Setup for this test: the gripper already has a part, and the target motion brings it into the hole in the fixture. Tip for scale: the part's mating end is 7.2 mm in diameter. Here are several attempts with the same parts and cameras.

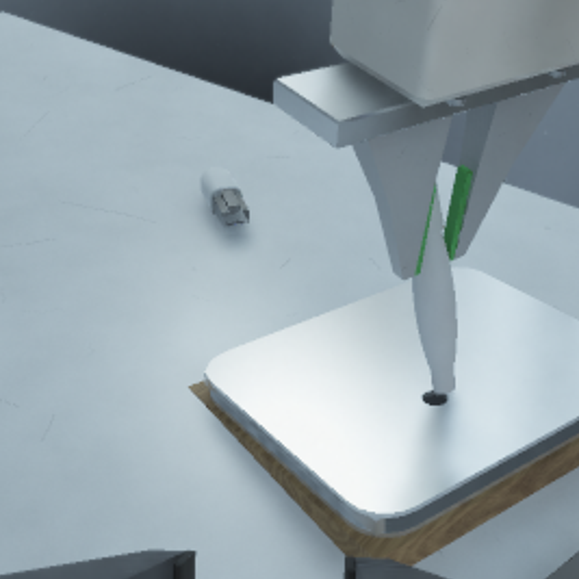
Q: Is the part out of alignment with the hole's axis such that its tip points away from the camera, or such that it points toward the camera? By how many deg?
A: toward, 7°
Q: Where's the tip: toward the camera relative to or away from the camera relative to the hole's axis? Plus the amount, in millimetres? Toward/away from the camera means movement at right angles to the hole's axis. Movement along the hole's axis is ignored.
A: away, 3 mm
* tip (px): (444, 388)

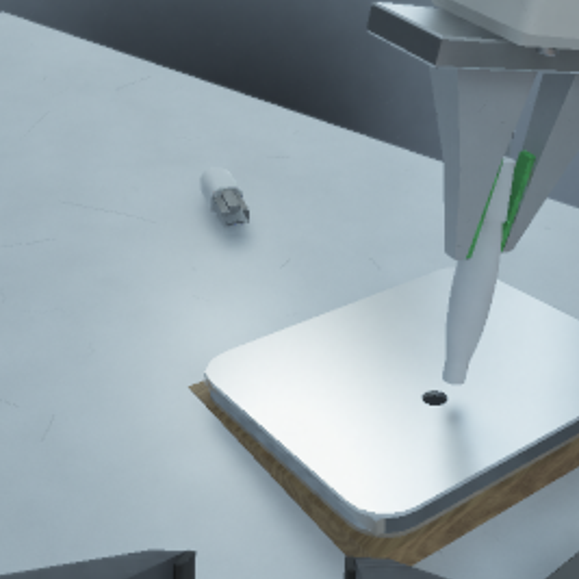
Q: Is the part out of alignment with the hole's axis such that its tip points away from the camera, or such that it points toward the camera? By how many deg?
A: toward, 8°
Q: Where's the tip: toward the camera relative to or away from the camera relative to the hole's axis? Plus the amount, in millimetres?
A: away, 1 mm
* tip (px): (453, 379)

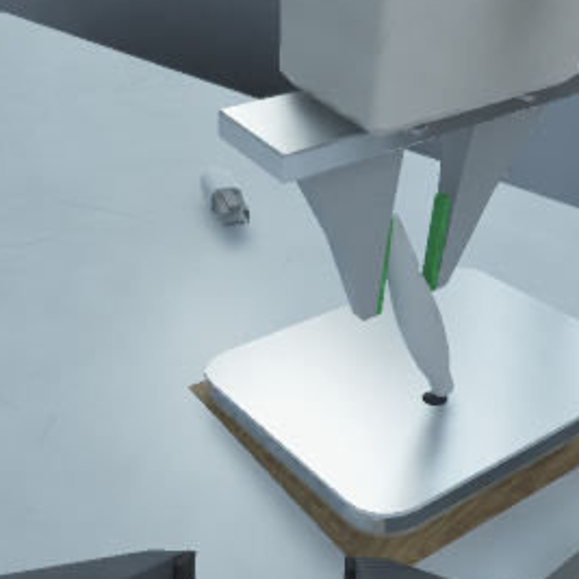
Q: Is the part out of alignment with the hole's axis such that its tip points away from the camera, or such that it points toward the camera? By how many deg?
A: away, 17°
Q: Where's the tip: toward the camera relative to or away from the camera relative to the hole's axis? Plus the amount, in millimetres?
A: away, 2 mm
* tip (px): (443, 388)

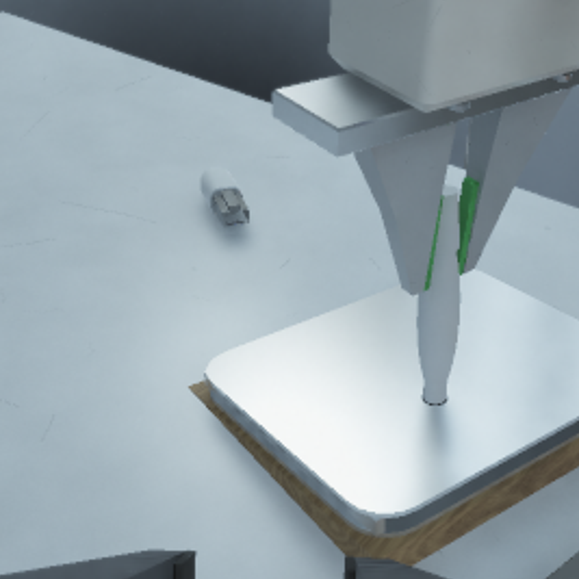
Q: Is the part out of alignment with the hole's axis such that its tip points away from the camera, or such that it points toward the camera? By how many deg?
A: 0°
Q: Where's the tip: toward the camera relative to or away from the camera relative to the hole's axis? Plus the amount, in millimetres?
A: 0 mm
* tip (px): (434, 397)

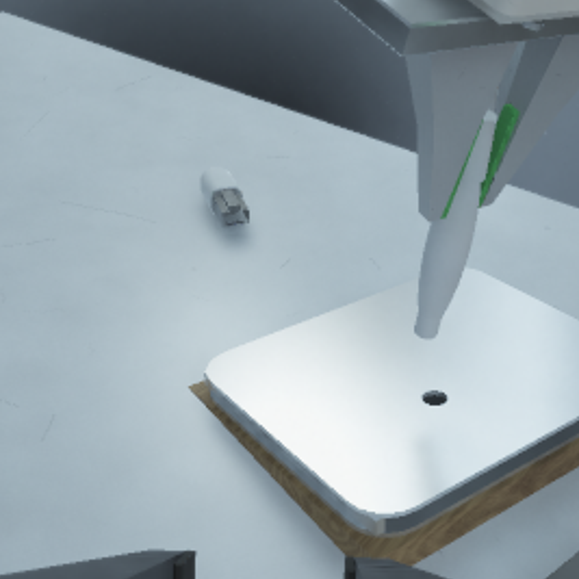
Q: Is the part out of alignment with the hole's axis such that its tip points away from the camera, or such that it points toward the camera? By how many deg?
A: away, 5°
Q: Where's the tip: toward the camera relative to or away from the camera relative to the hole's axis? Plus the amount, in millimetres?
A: away, 3 mm
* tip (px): (425, 332)

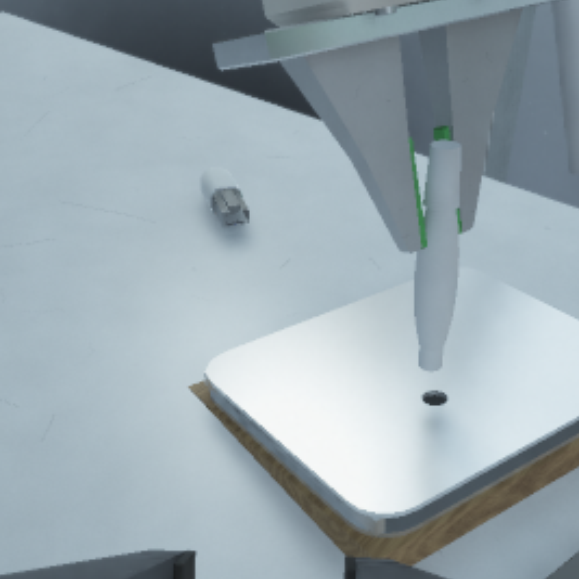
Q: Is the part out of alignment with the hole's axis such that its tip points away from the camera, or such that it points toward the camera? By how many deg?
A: toward, 2°
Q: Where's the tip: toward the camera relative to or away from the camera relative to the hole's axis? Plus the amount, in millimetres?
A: away, 2 mm
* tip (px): (430, 365)

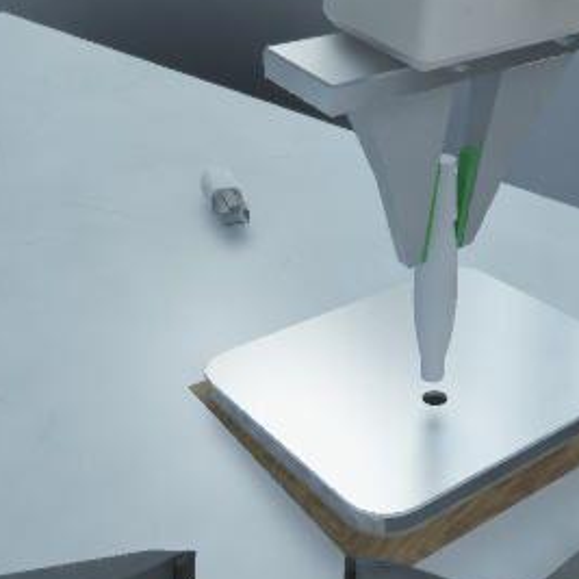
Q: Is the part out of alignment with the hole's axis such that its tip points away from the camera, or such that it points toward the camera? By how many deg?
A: 0°
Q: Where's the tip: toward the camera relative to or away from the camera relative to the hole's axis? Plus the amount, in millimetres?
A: toward, 1 mm
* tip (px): (432, 376)

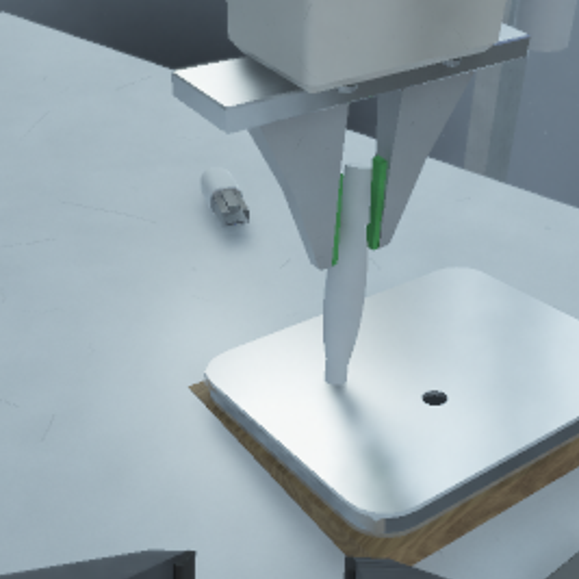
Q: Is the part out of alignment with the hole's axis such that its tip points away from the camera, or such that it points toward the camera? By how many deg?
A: toward, 12°
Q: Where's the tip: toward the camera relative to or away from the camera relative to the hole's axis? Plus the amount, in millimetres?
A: away, 8 mm
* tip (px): (335, 381)
